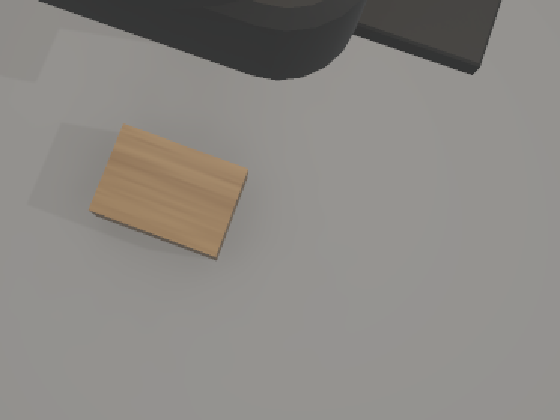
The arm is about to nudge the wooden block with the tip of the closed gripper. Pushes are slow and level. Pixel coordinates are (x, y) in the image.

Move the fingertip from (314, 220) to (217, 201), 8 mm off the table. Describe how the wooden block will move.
It slides along with almost no turn.
